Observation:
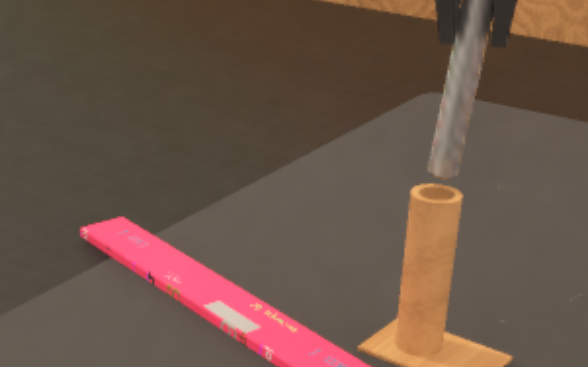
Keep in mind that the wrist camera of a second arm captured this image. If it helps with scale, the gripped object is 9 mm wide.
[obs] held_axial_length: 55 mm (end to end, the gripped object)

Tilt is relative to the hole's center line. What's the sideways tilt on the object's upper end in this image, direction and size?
Right, 5°

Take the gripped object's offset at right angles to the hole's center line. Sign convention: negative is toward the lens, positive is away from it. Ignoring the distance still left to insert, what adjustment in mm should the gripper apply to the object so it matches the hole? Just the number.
-7

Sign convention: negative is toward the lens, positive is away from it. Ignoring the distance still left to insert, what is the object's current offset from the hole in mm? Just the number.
7

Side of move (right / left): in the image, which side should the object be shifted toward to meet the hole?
Left

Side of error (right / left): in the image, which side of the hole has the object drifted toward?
Right
